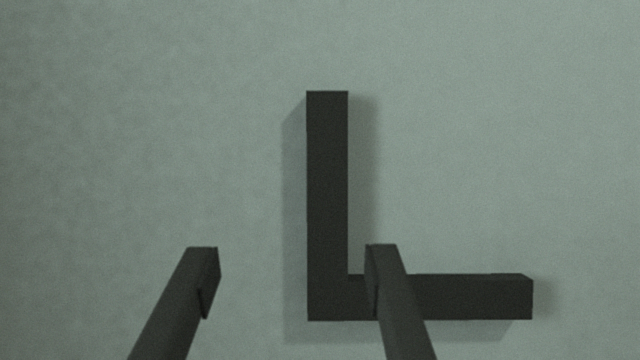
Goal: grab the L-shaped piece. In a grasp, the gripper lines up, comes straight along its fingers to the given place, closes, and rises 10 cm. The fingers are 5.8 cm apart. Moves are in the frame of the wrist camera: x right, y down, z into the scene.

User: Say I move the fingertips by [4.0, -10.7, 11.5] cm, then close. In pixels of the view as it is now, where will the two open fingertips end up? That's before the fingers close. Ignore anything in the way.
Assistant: [319, 73] and [402, 72]

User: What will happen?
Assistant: The fingers miss it, and close on air.

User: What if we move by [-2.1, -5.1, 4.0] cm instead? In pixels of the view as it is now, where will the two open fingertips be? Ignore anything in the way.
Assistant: [199, 144] and [314, 143]
